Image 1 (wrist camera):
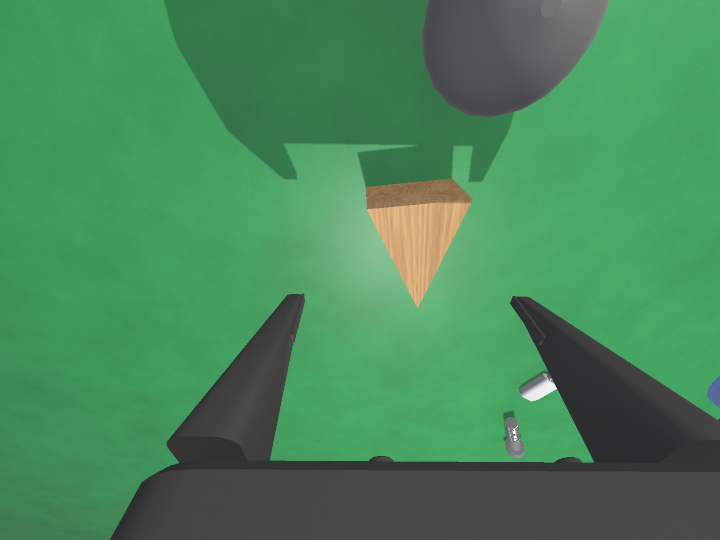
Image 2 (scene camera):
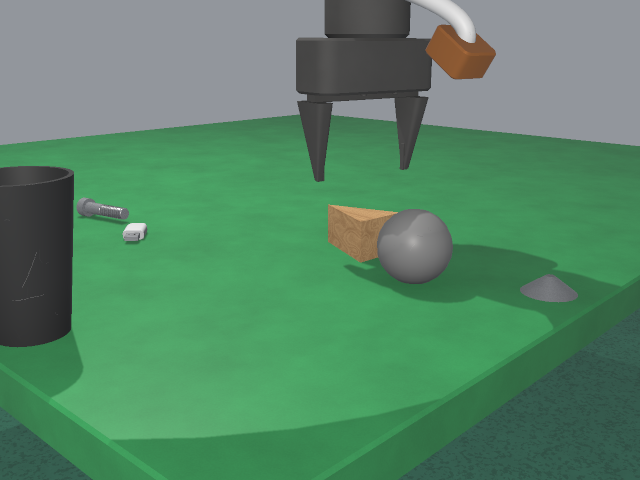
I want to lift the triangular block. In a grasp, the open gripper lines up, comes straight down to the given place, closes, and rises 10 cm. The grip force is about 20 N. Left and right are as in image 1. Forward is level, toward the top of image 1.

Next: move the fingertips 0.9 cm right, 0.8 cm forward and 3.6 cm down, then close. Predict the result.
It's held firmly, and lifts cleanly.
